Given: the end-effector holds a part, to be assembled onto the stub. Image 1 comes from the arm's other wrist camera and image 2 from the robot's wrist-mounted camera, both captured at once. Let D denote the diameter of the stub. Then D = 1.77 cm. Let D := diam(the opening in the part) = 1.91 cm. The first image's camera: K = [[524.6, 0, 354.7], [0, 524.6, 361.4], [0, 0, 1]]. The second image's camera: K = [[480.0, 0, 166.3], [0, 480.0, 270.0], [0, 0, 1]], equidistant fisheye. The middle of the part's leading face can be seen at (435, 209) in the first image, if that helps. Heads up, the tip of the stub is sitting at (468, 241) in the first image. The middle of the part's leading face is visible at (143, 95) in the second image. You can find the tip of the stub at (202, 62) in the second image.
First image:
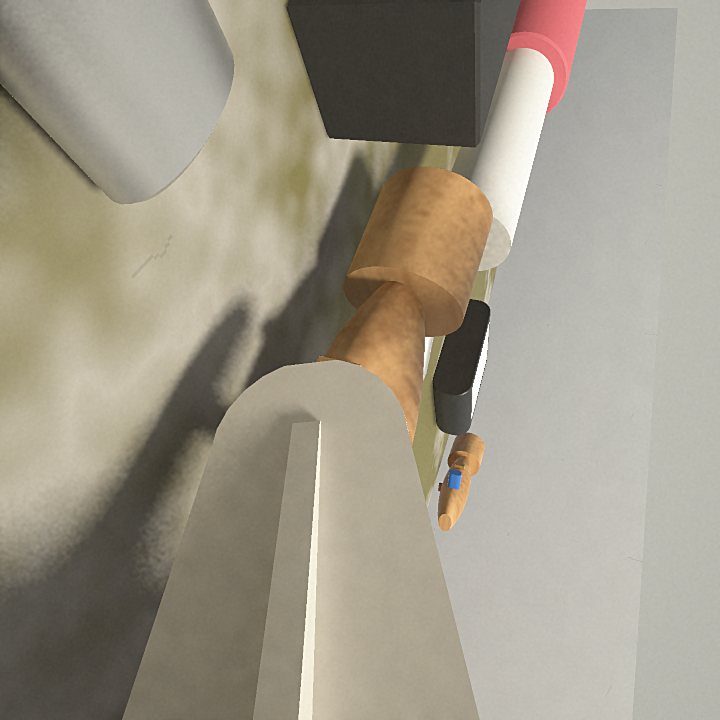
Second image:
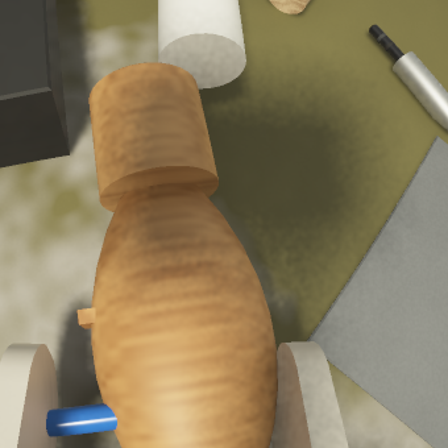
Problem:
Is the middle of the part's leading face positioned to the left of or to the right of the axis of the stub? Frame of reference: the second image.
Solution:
Left
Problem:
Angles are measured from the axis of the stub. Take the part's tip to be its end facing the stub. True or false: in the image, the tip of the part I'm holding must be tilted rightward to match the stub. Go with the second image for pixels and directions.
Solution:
True
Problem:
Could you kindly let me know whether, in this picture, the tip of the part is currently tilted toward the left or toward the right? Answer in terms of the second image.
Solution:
The tip is tilted toward the left.
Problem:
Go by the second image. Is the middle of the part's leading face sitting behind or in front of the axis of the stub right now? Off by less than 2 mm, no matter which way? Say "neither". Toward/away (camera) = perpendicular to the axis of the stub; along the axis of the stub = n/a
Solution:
Behind
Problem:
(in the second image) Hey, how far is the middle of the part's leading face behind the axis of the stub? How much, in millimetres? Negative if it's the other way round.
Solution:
5.0
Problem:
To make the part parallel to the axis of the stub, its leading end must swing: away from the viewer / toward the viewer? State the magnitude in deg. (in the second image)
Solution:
Away, 2 deg
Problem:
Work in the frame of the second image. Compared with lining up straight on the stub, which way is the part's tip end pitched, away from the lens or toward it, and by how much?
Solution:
Toward the lens, 2°
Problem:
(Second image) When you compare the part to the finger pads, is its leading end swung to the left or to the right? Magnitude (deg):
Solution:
Left, 8 deg
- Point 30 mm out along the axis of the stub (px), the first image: (433, 353)
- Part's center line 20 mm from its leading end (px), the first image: (405, 294)
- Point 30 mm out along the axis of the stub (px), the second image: (209, 197)
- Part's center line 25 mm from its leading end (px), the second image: (161, 206)
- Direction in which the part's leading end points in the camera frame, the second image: [-0.15, -0.96, 0.23]
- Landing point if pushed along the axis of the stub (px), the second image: (143, 78)
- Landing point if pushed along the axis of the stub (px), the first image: (441, 194)
